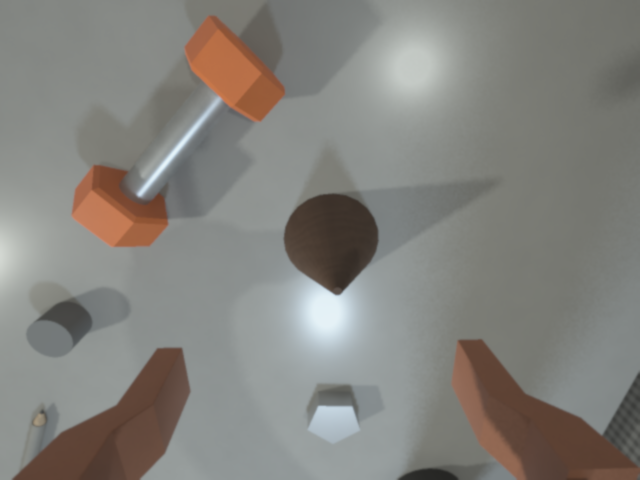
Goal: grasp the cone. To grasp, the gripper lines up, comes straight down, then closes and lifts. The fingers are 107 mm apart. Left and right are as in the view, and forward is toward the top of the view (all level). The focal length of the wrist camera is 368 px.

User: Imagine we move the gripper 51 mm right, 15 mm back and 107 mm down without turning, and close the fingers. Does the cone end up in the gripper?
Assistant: Yes.
